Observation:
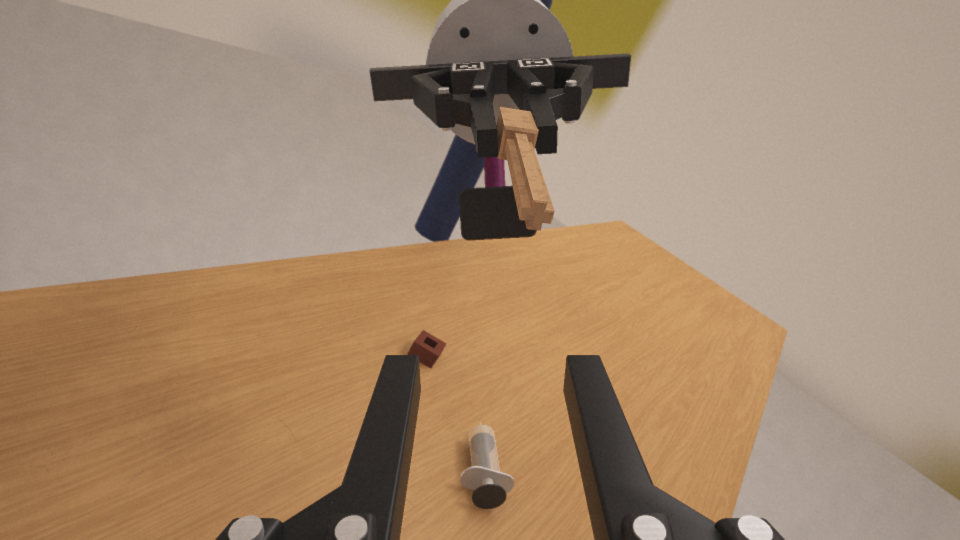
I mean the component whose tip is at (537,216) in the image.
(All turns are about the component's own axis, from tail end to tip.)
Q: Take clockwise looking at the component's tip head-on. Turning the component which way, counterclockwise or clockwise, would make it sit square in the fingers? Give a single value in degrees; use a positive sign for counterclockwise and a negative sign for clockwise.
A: 12

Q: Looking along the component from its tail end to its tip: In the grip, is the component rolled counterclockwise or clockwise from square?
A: Counterclockwise
